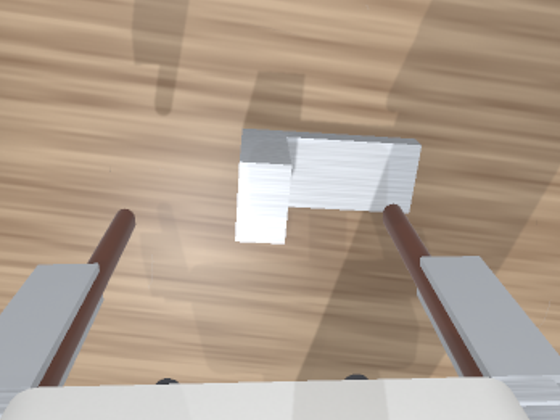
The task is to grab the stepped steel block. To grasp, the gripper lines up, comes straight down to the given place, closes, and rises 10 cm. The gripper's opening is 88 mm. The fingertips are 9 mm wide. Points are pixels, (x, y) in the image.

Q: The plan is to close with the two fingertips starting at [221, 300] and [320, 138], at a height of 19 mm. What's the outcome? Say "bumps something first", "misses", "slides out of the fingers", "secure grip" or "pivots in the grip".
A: slides out of the fingers
